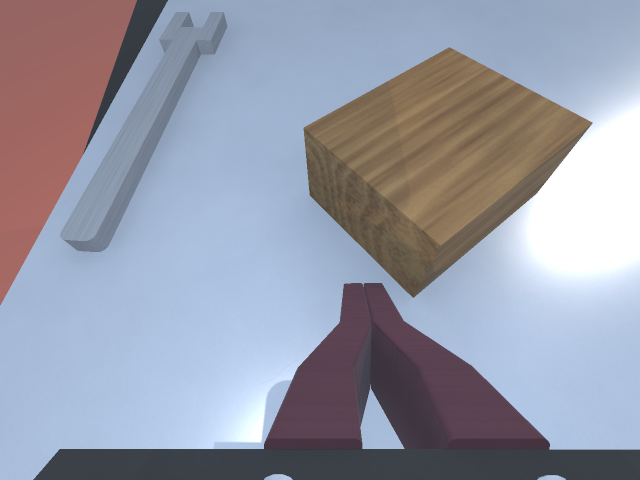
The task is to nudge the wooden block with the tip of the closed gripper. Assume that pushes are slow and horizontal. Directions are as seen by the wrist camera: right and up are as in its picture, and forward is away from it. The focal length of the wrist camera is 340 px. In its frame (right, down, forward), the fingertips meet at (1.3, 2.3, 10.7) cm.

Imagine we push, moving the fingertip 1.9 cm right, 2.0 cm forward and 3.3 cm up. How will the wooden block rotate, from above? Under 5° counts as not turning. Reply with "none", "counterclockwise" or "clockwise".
none
